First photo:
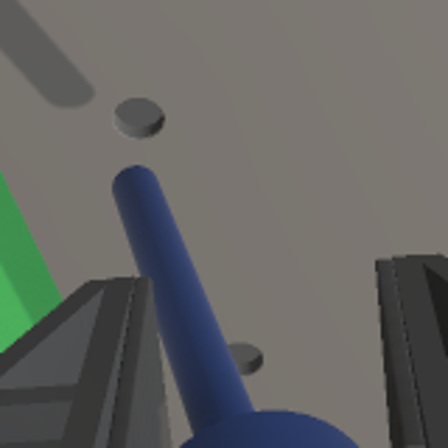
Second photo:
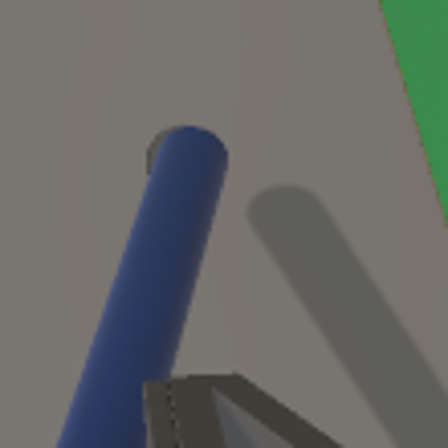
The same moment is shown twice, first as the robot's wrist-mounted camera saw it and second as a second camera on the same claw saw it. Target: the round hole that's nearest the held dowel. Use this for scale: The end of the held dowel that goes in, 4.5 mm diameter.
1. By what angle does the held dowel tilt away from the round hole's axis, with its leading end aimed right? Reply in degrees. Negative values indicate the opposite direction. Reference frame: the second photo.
10
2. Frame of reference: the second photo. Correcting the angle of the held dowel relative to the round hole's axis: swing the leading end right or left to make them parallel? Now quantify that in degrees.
10° left
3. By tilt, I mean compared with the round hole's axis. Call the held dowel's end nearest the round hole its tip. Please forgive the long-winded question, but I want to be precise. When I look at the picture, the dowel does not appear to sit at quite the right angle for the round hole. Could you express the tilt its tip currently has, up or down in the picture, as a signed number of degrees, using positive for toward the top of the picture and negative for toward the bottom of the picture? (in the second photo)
+19°
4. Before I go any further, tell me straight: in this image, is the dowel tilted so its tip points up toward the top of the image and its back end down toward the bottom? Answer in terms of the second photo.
Yes
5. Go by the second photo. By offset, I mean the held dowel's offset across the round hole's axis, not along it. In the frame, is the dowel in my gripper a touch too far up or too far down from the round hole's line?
up
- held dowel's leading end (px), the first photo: [135, 188]
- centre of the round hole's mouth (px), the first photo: [138, 118]
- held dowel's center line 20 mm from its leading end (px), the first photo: [166, 270]
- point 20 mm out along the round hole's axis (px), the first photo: [129, 254]
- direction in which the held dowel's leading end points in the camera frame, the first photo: [-0.15, -0.22, 0.96]
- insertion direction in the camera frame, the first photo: [0.02, -0.53, 0.85]
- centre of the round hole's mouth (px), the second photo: [184, 163]
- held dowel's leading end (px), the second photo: [193, 159]
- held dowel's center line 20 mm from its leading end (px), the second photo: [149, 298]
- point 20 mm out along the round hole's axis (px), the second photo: [205, 189]
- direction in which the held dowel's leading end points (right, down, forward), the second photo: [0.25, -0.32, 0.91]
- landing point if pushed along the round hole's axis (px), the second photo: [184, 148]
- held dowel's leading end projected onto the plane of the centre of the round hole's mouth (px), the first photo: [139, 126]
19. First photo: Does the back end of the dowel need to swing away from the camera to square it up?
Yes
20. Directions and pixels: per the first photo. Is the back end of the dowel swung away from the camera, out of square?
No
